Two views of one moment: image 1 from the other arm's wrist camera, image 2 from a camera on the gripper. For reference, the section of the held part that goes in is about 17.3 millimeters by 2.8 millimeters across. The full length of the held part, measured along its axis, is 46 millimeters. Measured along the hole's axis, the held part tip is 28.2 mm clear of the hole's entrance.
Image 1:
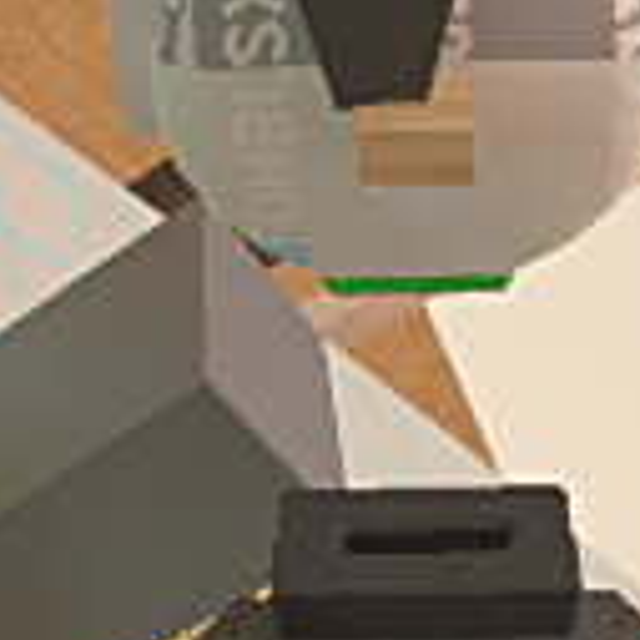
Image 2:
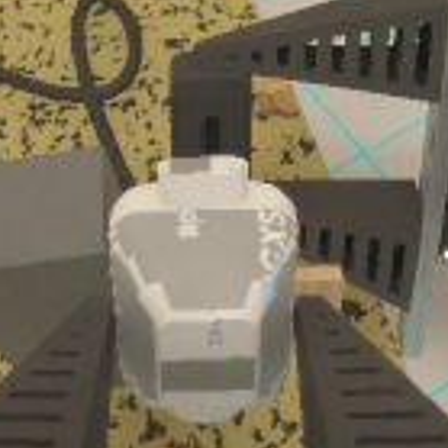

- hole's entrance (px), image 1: [425, 535]
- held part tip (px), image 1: [418, 286]
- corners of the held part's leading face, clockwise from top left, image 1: [331, 280], [506, 276], [508, 292], [329, 296]
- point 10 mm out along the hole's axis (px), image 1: [423, 460]
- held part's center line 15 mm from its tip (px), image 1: [415, 140]
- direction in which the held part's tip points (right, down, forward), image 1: [0.03, 0.67, 0.74]
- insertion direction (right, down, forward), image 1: [0.03, 0.68, 0.73]
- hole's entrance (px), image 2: [212, 155]
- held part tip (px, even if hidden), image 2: [200, 218]
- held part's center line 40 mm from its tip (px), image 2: [206, 344]
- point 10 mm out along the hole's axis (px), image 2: [213, 175]
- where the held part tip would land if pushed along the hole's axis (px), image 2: [198, 155]
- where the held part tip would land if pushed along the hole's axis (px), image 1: [424, 515]
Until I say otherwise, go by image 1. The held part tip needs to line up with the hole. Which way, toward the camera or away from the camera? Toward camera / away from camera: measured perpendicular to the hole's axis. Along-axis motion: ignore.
toward
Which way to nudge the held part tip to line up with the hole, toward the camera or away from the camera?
toward
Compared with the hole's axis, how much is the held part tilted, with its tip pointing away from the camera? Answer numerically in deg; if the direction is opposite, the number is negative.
1
